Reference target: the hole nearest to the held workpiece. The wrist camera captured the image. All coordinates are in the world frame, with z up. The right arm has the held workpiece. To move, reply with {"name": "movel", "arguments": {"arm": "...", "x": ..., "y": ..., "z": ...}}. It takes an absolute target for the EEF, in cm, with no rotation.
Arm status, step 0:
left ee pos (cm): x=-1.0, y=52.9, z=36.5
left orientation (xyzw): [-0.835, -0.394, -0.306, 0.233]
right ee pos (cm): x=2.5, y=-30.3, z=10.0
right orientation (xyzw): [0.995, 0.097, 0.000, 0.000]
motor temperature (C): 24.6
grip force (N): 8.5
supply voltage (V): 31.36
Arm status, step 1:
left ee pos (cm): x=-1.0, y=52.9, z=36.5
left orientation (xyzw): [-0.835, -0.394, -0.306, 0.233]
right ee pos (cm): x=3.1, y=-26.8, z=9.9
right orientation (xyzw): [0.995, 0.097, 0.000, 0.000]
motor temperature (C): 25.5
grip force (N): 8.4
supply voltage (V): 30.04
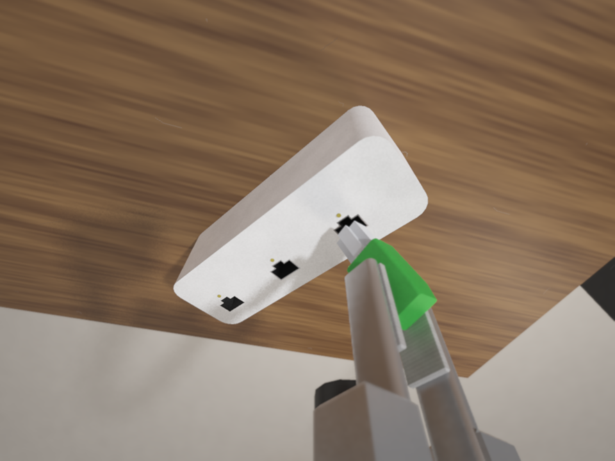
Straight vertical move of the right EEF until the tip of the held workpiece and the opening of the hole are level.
{"name": "movel", "arguments": {"arm": "right", "x": 3.1, "y": -26.8, "z": 9.3}}
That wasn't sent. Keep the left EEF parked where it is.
{"name": "movel", "arguments": {"arm": "left", "x": -1.0, "y": 52.9, "z": 36.5}}
